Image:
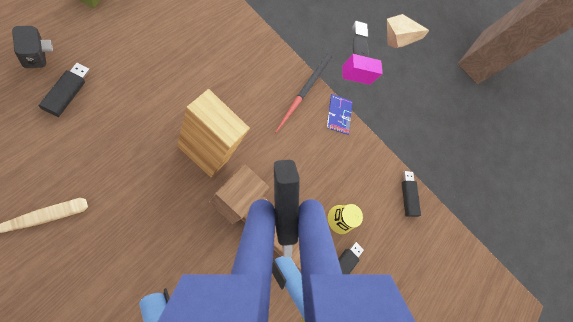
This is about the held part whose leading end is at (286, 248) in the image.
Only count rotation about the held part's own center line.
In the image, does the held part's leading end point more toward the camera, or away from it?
away
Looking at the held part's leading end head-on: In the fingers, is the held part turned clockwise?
yes
